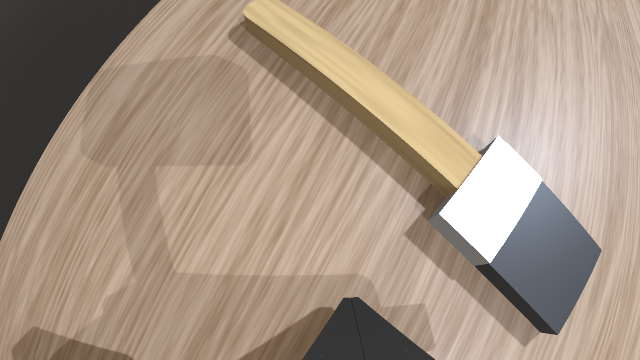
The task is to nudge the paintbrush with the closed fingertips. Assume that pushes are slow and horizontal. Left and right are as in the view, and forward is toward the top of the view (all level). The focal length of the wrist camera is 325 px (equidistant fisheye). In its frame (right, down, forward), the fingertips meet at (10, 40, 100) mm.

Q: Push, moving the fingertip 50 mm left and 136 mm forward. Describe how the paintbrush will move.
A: It slides along with almost no turn.

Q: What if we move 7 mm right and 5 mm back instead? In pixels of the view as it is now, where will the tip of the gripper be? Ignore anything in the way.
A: (370, 318)

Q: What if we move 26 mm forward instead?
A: (349, 223)

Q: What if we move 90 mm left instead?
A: (106, 285)

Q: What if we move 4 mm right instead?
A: (363, 302)
